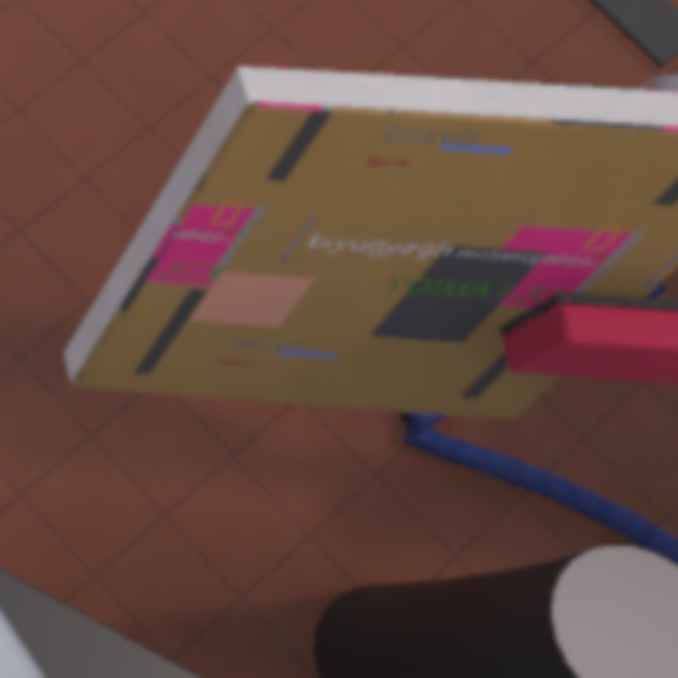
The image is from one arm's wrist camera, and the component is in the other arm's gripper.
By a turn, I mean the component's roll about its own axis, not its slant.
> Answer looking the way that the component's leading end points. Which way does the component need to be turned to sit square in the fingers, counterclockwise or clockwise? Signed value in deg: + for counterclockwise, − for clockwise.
+13

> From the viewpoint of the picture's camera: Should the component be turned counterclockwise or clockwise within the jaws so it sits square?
Clockwise

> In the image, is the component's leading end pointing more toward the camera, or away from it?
Toward

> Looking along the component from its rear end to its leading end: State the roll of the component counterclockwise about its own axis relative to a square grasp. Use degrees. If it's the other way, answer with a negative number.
-13
